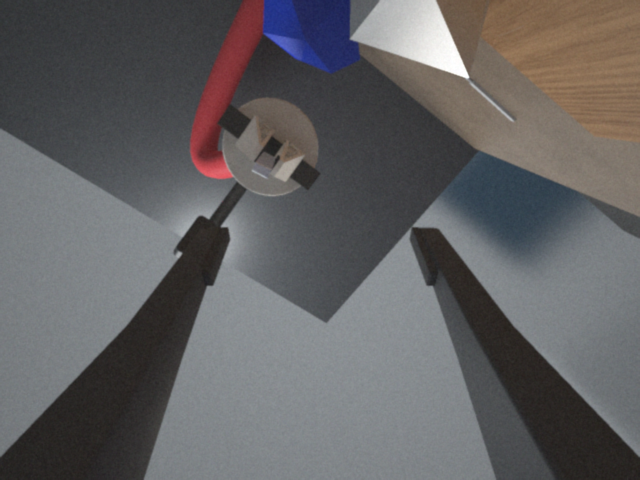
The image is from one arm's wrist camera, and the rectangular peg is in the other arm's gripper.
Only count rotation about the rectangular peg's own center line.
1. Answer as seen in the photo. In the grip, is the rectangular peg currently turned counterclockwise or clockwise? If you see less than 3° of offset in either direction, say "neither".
Counterclockwise

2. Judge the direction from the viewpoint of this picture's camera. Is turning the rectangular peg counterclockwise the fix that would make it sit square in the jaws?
No

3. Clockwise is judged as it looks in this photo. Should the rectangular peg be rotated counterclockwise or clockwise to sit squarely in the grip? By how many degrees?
9° clockwise
